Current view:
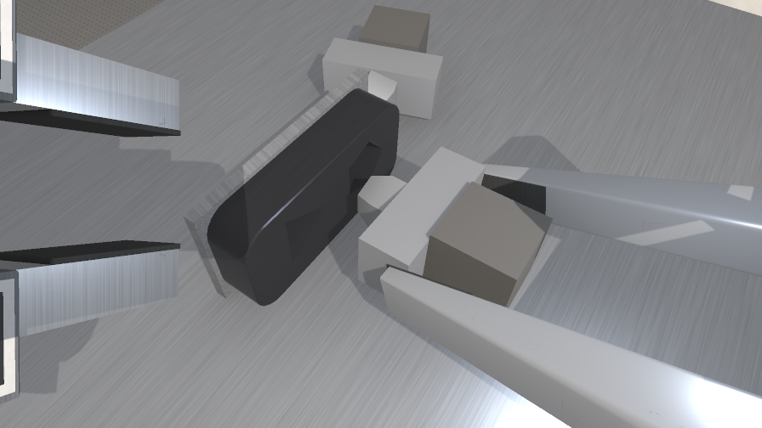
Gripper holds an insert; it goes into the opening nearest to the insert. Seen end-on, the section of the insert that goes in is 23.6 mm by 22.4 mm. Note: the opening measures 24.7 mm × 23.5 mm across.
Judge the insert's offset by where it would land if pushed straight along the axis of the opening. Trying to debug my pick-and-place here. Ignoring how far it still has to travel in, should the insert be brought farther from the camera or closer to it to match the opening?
Farther

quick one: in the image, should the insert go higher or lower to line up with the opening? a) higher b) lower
a

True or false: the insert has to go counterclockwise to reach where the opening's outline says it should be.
True.
